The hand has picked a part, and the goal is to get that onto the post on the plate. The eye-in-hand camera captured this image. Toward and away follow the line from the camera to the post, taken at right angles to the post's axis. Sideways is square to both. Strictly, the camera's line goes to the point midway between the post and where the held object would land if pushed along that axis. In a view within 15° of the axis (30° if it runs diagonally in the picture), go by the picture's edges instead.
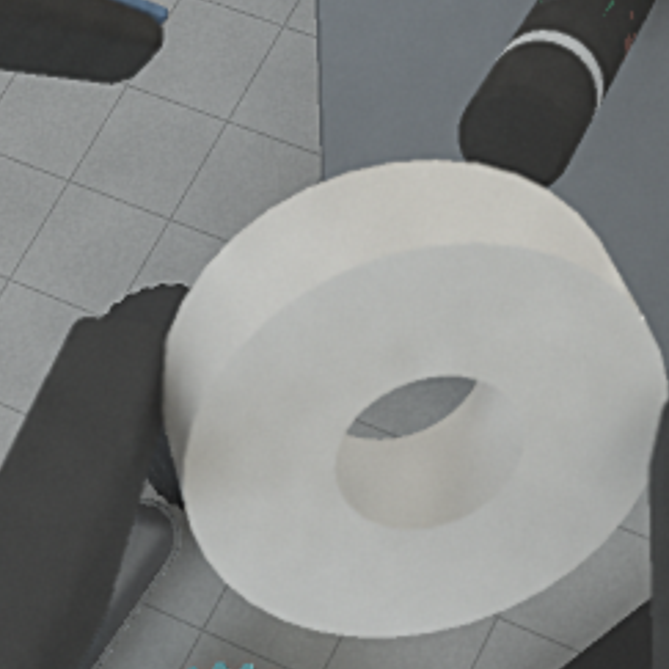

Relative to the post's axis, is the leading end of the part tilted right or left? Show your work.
Leading end at (394, 366)
10 mm back along its center line: (423, 437)
If it were straight, that would be at (360, 424)
The difference has a component of 60.4 px right
At about 12.06 px/mm, that's 60.4 / 12.06 = 5.0 mm
Its tail end leans asin(5.0 / 10) = 30° that way, so its leading end points left
Final answer: left
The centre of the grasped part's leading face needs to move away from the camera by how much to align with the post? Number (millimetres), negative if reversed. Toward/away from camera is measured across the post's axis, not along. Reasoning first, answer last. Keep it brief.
Leading end at (394, 366), post at (512, 143)
Gap along the axis ≈ 40.8 mm
Pushed straight on, it lands at (507, 174)
Its miss has a component of 29.2 px away from the camera
Scale that way ≈ 8.9 px/mm
Offset = 29.2 / 8.9 = 3.3 mm
Final answer: -3.3
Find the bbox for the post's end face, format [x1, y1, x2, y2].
[464, 96, 561, 189]
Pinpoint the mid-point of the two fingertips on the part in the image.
(411, 406)
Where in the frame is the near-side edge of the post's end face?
(536, 103)
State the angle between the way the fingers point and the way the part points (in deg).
19 degrees
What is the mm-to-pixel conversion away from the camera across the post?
9.0
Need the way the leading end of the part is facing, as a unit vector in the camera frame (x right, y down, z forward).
[-0.23, -0.65, 0.72]
